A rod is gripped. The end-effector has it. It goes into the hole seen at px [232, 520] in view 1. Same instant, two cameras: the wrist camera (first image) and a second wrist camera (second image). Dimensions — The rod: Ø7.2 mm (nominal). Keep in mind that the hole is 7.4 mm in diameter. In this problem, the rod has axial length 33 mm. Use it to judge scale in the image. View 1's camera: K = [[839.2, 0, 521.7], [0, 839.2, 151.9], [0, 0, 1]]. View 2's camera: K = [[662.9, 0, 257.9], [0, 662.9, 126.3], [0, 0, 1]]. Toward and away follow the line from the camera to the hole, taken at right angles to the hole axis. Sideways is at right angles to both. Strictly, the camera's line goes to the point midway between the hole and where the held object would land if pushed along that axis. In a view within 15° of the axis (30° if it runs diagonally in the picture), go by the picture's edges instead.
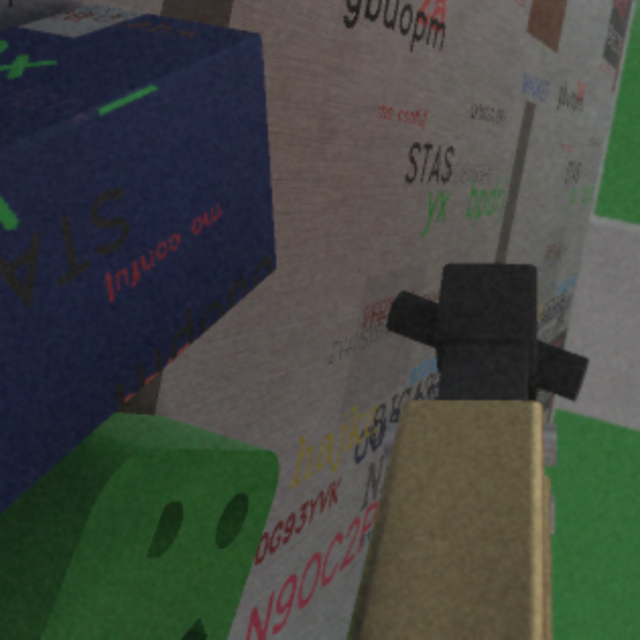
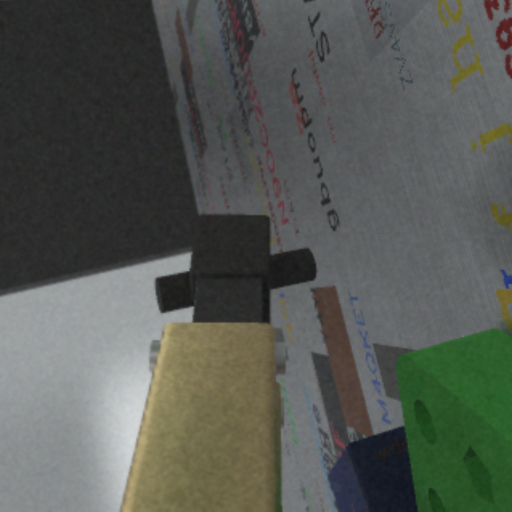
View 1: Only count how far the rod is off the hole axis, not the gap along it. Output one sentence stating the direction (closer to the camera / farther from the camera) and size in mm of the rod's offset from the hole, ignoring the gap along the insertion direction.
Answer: The rod is 18.8 mm farther from the camera.
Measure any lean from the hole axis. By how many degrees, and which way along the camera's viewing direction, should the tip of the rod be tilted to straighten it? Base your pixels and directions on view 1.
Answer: 4° away from the camera
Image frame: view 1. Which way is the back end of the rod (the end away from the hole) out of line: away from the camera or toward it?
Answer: Away from the camera
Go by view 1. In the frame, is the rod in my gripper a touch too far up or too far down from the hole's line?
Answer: up
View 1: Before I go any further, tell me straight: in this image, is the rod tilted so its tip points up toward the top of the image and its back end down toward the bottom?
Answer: Yes
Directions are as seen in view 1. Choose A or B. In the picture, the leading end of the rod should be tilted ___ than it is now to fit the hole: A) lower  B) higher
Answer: A
